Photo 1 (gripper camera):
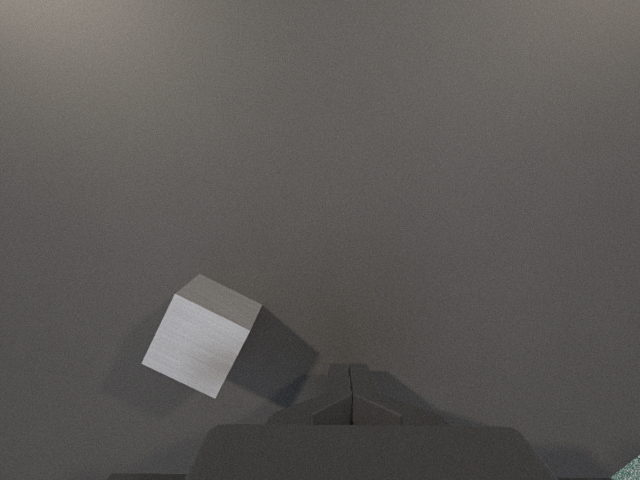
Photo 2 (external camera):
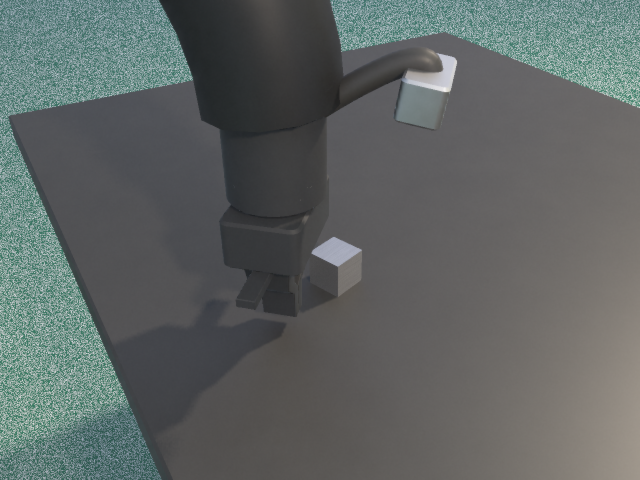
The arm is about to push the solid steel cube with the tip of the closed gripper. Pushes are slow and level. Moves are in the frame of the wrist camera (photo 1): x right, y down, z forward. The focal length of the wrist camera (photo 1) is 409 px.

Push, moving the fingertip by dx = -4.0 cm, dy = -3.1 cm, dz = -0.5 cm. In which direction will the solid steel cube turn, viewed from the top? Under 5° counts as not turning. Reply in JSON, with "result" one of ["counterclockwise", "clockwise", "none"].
{"result": "counterclockwise"}

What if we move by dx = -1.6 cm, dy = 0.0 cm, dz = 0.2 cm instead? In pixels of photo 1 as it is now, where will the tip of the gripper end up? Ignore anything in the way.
(304, 390)

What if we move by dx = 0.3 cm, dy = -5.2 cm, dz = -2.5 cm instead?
(362, 254)
